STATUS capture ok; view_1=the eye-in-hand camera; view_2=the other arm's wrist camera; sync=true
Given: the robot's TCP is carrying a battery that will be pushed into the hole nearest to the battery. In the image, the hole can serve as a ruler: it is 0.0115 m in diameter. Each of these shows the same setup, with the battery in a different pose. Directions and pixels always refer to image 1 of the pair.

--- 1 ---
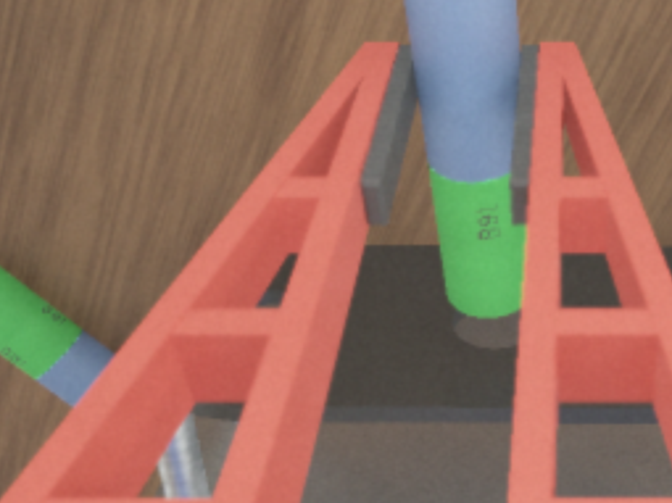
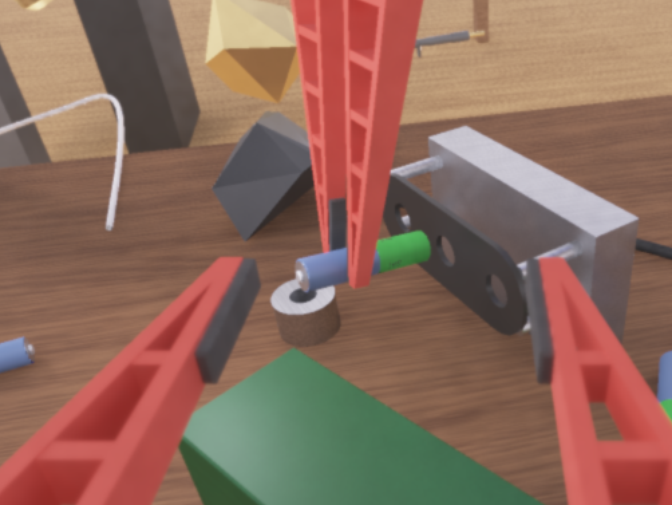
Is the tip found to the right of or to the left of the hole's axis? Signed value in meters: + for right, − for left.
-0.0006
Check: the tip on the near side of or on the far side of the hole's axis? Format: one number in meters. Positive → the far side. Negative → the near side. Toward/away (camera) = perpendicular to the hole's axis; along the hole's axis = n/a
-0.0056
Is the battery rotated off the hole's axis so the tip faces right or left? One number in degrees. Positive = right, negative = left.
3
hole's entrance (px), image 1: [498, 318]
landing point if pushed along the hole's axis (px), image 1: [494, 347]
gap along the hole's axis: 0.0088 m

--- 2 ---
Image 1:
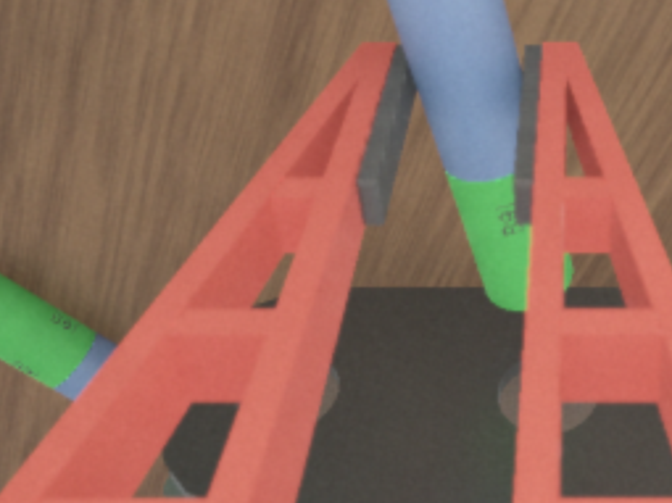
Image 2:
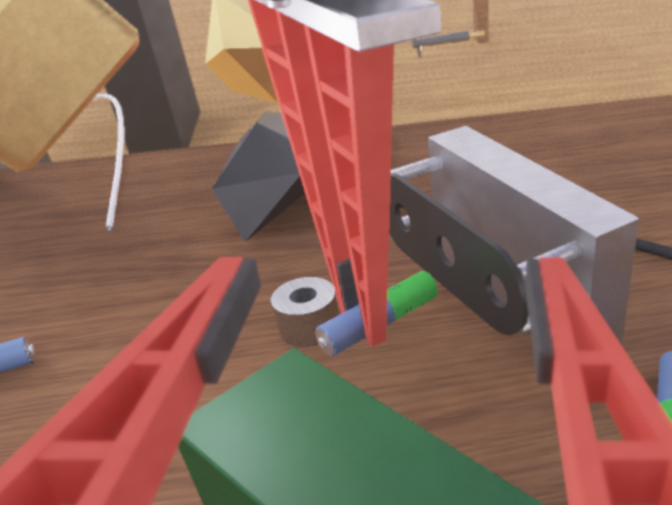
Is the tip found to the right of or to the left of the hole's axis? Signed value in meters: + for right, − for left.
-0.0016
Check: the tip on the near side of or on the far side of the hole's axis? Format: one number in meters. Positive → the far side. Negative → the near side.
0.0092
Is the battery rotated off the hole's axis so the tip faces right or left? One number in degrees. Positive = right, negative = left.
10
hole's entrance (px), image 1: [547, 392]
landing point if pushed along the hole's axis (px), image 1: [531, 332]
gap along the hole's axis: 0.0091 m
